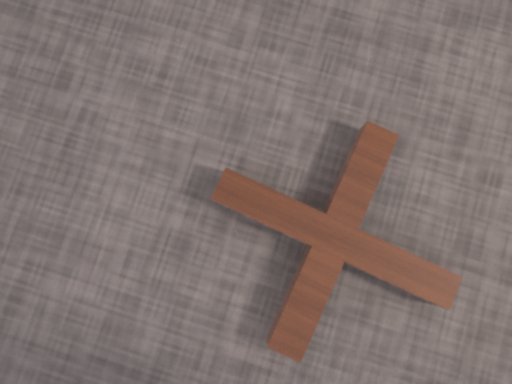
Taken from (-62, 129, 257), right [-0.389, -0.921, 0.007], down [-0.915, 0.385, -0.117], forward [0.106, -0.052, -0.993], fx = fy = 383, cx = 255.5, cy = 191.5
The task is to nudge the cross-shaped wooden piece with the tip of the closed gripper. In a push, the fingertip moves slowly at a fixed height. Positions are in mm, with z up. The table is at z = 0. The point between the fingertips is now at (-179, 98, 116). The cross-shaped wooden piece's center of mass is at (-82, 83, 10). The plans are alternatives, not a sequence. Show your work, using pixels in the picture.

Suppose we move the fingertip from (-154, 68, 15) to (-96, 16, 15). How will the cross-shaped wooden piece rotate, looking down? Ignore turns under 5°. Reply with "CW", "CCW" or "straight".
Center of mass: (332, 237)
Path: (404, 337) to (439, 217)
Looking along the push, its line passes 59 mm right of the center of mass.
Pushing on the right turns it counterclockwise.
Answer: CCW

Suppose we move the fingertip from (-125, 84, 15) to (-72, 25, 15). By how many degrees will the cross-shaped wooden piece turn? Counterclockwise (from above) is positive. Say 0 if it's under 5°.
Center of mass: (332, 237)
Path: (361, 303) to (409, 187)
Looking along the push, its line passes 31 mm right of the center of mass.
Pushing on the right turns it counterclockwise.
Answer: 41
